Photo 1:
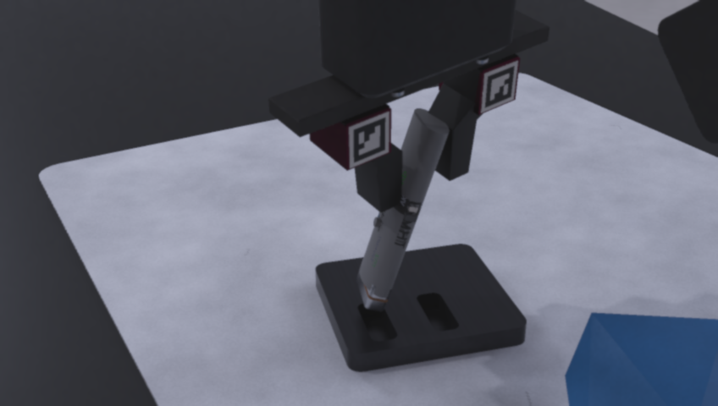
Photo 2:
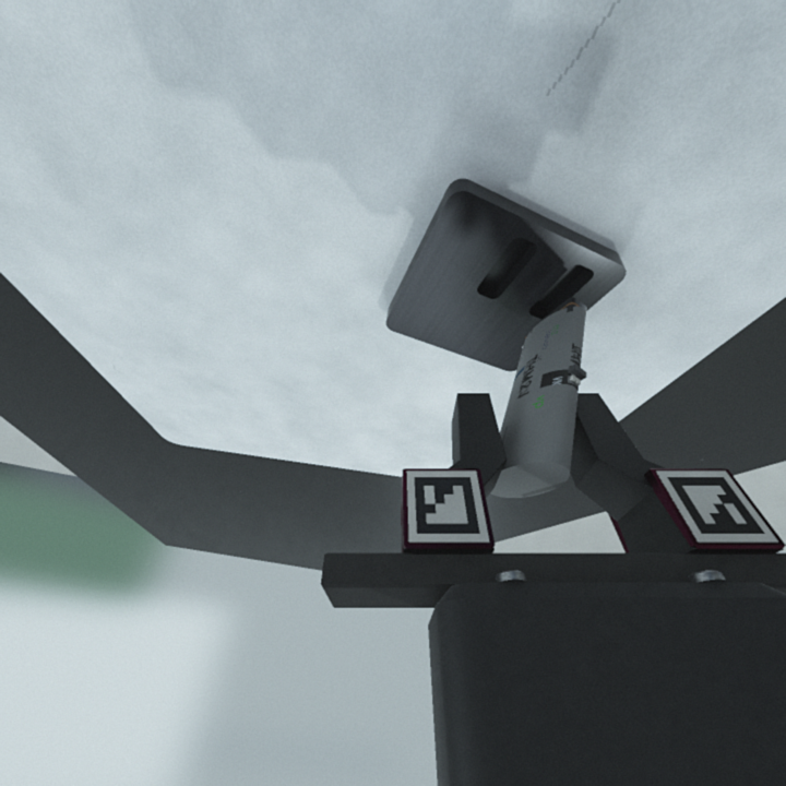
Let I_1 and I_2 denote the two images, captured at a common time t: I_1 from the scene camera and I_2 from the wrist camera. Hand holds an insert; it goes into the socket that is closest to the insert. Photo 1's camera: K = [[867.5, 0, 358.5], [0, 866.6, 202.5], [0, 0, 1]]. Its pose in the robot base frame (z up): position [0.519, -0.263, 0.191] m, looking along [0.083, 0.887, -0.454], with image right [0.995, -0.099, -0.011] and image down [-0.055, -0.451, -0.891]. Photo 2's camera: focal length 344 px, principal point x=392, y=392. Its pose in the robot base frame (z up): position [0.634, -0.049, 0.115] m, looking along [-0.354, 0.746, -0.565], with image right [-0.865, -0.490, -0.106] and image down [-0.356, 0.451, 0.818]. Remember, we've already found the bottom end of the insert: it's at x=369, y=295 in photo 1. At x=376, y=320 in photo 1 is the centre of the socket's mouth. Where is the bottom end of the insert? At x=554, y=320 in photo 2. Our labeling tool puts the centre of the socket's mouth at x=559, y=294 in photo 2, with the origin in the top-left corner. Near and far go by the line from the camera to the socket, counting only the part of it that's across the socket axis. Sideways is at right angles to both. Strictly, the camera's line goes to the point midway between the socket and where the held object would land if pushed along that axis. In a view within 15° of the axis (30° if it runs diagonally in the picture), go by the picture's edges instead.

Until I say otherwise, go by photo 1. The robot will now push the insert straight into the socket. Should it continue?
No. Swing the insert's back end 18 degrees left and 5 degrees towards the camera, pivoting on its tip. Turn it 6 degrees counterclockwise, as seen from its back end. Shift the insert 2.7 mm right and 5.0 mm towards the camera. Then slide it straight in.
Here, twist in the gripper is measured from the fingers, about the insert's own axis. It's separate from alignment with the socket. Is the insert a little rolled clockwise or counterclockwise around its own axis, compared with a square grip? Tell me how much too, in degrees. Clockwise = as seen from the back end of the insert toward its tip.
clockwise, 28 degrees
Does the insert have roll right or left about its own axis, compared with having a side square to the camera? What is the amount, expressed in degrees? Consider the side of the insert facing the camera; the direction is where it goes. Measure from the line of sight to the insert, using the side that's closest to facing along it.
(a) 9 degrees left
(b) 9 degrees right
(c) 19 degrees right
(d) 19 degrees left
c
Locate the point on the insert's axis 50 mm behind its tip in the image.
x=412, y=172
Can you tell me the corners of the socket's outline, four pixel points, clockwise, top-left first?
x=355, y=304, x=380, y=300, x=399, y=338, x=373, y=342
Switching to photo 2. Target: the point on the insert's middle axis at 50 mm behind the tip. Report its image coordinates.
x=534, y=421
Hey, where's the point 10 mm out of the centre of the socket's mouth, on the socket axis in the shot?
x=564, y=313
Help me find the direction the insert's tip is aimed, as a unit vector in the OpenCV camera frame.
[0.40, -0.69, 0.61]
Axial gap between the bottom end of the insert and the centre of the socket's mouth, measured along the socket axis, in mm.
7.9 mm
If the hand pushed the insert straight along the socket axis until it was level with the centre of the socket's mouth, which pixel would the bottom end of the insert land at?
x=551, y=306
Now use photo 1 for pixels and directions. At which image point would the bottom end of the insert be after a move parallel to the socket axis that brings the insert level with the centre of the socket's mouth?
x=369, y=313
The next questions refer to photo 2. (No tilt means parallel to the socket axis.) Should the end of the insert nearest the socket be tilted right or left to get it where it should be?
left
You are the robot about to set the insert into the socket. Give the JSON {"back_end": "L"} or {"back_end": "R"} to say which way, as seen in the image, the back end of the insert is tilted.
{"back_end": "L"}
